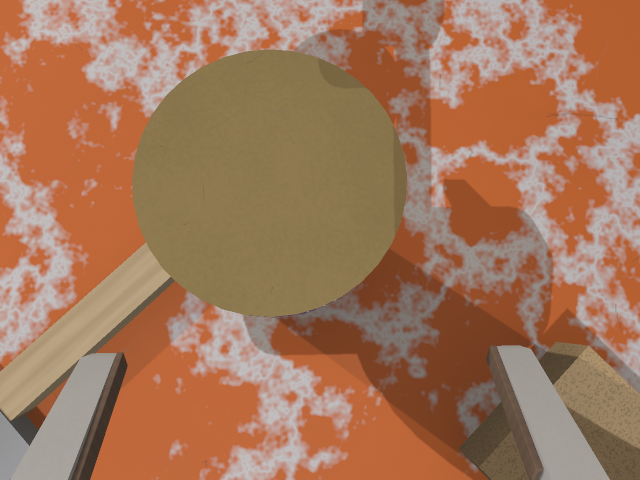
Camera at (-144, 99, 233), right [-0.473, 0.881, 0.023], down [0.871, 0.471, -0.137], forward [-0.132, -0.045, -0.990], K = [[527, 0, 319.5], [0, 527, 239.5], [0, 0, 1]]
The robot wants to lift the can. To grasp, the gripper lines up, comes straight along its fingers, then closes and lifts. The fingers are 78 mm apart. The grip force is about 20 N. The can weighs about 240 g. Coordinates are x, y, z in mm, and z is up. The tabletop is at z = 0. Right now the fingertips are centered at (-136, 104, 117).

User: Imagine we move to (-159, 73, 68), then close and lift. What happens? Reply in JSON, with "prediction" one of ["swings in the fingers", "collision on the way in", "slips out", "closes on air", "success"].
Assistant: {"prediction": "success"}

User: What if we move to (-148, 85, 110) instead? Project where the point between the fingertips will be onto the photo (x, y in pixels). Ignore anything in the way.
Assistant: (260, 268)

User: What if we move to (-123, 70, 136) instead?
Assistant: (110, 341)
